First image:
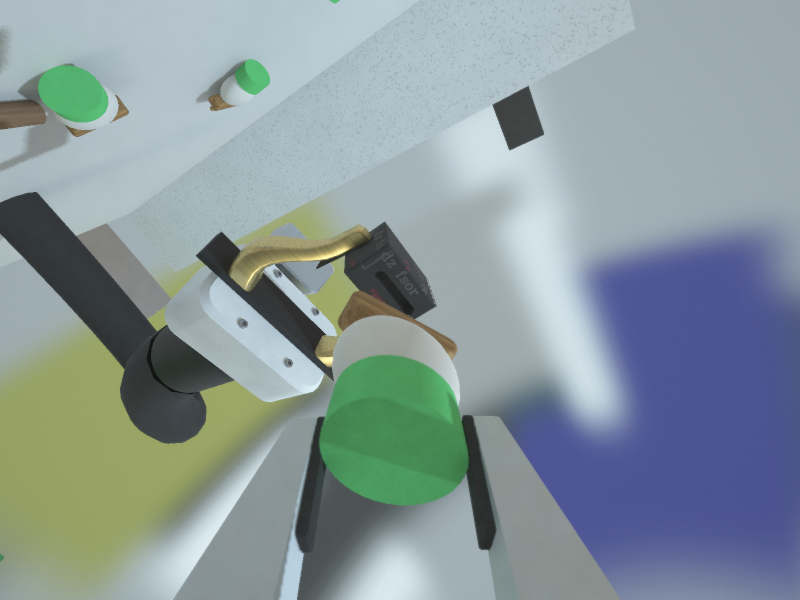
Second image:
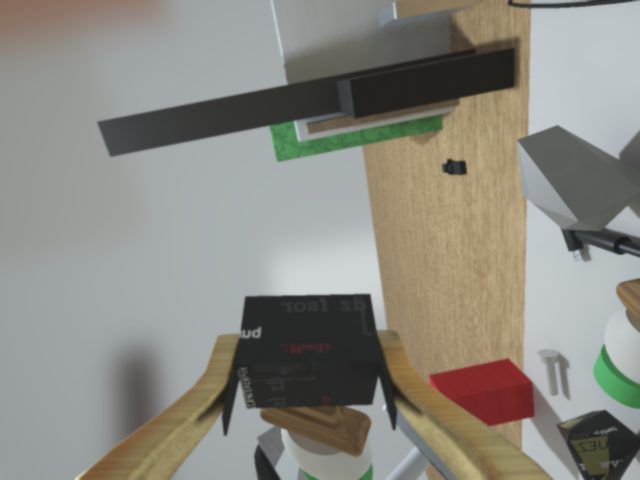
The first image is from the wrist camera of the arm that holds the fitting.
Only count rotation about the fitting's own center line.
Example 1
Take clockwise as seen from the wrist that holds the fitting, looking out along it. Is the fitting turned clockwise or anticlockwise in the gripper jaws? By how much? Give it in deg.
clockwise, 30°
